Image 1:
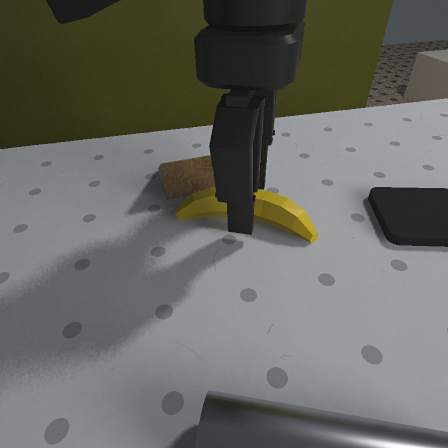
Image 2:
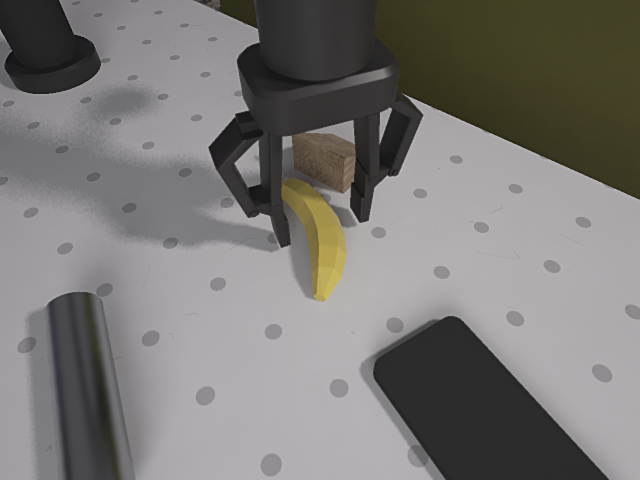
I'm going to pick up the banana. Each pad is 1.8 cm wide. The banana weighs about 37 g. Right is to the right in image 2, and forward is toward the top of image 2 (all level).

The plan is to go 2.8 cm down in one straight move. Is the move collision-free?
No
